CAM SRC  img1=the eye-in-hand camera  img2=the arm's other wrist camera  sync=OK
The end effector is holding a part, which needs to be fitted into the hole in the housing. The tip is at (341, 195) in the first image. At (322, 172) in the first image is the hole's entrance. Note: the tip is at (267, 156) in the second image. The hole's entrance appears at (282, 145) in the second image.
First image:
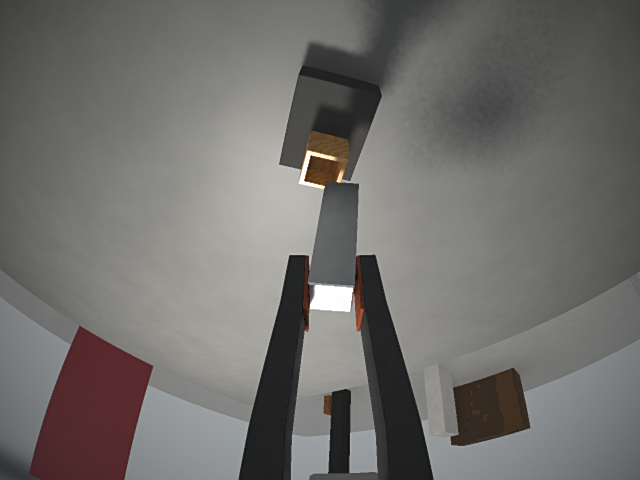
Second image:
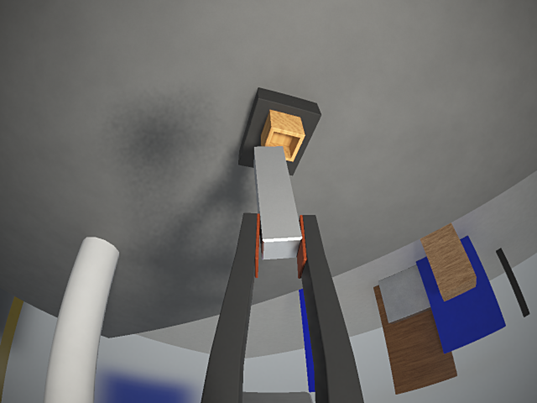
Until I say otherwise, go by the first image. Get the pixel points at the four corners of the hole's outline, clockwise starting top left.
(310, 154), (343, 162), (334, 188), (303, 181)
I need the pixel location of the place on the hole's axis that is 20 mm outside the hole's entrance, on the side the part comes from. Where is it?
(321, 190)
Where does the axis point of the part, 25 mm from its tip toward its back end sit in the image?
(338, 221)
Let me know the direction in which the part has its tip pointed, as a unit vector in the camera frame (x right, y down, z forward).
[0.10, -0.68, 0.72]
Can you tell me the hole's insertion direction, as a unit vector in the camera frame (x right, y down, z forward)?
[0.05, -0.70, 0.72]
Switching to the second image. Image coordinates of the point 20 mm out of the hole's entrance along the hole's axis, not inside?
(284, 161)
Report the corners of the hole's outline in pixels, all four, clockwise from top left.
(273, 131), (300, 137), (291, 158), (265, 153)
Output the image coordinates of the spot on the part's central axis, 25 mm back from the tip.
(271, 181)
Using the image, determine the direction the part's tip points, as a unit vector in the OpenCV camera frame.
[-0.10, -0.73, 0.67]
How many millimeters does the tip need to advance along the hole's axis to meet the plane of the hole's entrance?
19.4 mm
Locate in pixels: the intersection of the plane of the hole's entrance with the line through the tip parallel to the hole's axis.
(267, 141)
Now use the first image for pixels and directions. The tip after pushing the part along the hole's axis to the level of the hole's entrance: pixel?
(341, 177)
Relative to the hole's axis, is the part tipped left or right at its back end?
Left
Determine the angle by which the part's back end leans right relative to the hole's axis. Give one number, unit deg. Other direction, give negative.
-3
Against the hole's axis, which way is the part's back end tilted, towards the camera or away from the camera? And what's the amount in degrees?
1° towards
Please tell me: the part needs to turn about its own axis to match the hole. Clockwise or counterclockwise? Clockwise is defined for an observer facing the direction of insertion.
Clockwise
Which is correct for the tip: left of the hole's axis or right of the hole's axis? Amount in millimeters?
12.7 mm right
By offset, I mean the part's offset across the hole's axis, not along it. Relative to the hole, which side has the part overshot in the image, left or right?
Right
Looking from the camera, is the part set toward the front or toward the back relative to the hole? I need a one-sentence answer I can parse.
It is set toward the back.
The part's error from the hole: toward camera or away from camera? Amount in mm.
Away from camera, 3.3 mm.
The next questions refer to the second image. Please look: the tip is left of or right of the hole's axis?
Left
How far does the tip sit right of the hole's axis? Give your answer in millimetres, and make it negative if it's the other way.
-12.0
